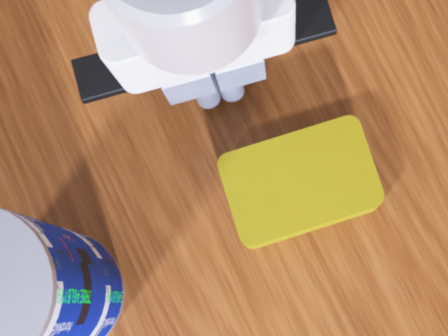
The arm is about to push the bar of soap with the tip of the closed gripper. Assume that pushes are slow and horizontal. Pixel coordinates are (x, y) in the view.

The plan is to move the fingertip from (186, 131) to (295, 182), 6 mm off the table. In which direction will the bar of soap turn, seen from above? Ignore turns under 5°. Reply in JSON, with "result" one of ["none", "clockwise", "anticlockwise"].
{"result": "anticlockwise"}
